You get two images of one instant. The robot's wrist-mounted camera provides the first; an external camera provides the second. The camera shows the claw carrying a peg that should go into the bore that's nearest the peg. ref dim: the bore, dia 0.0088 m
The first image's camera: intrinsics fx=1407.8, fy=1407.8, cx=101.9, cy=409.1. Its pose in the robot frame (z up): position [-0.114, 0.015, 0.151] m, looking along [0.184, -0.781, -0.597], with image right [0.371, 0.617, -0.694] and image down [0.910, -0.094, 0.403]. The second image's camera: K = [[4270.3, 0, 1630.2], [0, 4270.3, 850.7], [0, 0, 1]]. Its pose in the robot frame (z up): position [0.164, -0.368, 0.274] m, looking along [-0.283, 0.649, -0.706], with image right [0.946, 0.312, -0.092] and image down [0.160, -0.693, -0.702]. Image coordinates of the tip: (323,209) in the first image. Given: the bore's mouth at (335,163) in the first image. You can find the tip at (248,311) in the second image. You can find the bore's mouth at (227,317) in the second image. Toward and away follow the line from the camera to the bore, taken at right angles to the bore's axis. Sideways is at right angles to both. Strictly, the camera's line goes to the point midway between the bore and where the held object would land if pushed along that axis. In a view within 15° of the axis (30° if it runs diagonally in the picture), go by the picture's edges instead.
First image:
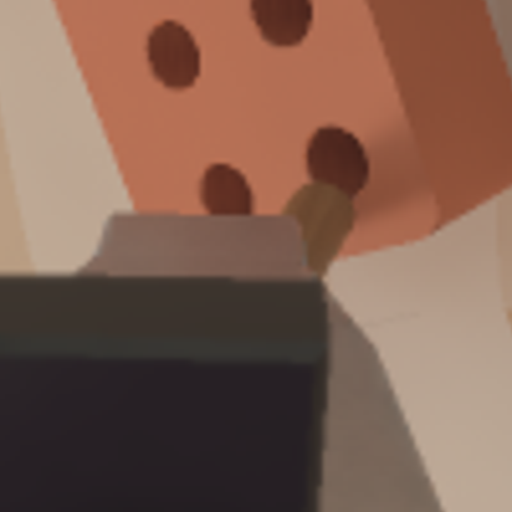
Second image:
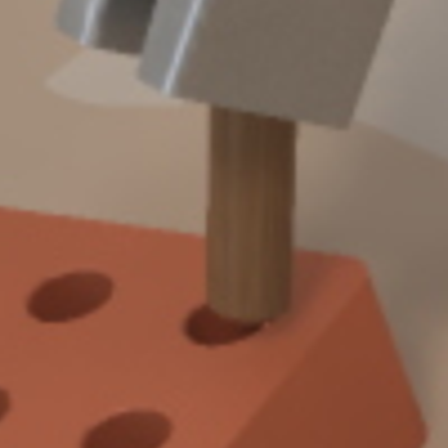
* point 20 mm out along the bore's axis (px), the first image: (226,218)
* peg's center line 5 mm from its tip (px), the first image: (311,228)
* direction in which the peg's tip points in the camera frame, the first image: [0.40, -0.54, 0.74]
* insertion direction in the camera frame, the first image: [0.69, -0.40, 0.60]
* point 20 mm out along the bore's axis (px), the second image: (161,154)
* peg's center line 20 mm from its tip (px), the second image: (253,128)
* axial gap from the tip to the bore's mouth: 3 mm
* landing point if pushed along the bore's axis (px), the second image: (257,332)
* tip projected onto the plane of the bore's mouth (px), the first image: (337,202)

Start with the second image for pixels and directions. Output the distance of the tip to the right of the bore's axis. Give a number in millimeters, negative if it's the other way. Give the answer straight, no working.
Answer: 2

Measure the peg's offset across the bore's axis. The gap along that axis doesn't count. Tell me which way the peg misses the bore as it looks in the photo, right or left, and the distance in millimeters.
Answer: Right, 2 millimeters

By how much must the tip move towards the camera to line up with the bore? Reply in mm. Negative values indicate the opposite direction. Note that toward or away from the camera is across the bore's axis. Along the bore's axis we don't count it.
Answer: -4

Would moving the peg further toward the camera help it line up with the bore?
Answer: No

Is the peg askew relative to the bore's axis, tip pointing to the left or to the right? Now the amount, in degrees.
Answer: left, 20.2°

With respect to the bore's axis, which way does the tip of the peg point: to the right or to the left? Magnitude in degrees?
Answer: left, 20.2°

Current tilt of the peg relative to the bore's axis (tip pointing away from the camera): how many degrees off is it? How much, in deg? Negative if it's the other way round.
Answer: -3.8

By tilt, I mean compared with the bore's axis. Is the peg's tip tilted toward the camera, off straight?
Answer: Yes.

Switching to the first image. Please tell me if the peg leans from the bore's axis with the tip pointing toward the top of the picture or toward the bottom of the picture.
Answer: up

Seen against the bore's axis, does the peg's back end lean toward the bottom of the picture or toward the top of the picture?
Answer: down

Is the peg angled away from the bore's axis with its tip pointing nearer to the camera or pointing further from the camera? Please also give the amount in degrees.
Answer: further, 15.0°
